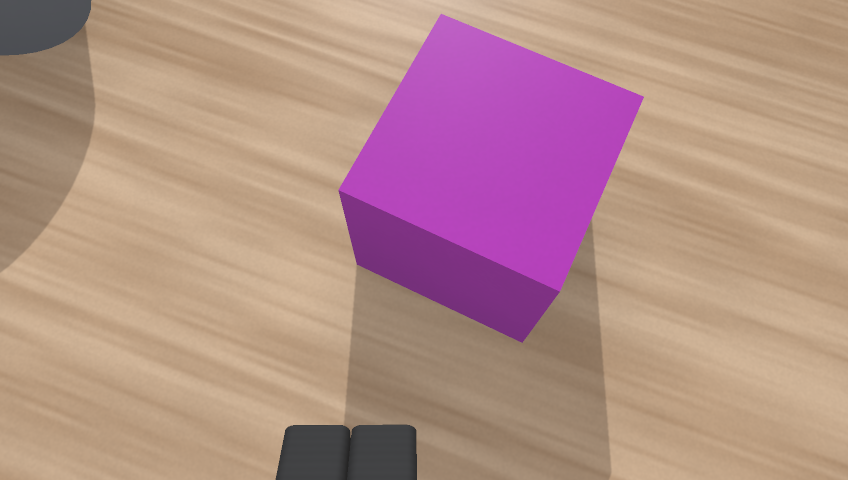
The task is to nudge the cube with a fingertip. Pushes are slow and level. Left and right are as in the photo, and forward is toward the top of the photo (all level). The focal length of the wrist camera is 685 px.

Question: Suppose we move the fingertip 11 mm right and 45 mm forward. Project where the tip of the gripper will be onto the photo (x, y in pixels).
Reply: [418, 197]

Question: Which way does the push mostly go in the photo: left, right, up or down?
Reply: up

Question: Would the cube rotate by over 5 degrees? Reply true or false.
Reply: true
